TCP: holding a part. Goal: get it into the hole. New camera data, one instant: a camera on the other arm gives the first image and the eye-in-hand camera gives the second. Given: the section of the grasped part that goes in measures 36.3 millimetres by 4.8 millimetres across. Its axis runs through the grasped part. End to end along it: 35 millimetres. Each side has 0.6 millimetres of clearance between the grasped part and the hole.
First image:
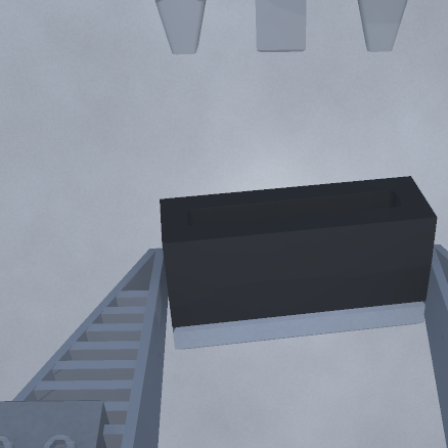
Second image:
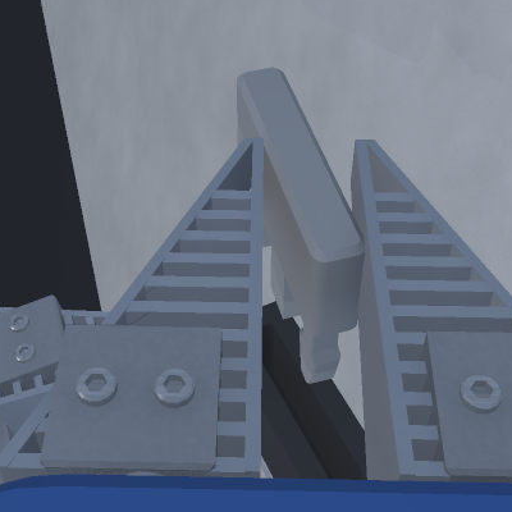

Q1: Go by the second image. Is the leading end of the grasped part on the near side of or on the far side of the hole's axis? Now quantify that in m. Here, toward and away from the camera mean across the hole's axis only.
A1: Far side, 0.0009 m

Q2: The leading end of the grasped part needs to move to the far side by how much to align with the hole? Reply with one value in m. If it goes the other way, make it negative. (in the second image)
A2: -0.0009

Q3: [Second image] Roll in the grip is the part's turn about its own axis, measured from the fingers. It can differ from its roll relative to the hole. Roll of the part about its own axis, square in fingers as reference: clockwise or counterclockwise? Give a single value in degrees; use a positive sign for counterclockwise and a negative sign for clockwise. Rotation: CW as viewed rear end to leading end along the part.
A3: 16.8

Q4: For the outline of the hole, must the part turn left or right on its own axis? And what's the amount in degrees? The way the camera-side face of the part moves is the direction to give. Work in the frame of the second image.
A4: Right, 9.7°

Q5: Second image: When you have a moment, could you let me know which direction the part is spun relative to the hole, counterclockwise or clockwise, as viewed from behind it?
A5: Clockwise
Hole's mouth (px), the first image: [294, 207]
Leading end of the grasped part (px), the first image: [281, 47]
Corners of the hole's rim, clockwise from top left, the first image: [186, 209], [393, 189], [403, 206], [187, 226]
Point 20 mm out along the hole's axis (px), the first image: [293, 99]
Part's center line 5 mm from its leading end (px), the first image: [281, 14]
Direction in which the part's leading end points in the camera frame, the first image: [0.03, 0.82, 0.58]
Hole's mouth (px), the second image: [301, 400]
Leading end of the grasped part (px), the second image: [290, 301]
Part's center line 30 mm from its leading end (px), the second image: [295, 176]
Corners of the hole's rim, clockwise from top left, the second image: [244, 333], [271, 322], [365, 477], [335, 490]
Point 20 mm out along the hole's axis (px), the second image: [304, 338]
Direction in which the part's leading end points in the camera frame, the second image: [0.01, 0.71, 0.70]
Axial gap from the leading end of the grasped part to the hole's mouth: 0.0291 m
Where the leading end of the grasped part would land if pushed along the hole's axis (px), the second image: [286, 395]
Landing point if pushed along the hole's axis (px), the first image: [283, 214]

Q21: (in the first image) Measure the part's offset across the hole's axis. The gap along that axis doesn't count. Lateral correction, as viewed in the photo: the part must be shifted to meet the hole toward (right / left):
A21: Right

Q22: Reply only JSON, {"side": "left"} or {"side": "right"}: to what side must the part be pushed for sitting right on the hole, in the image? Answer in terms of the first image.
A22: {"side": "right"}
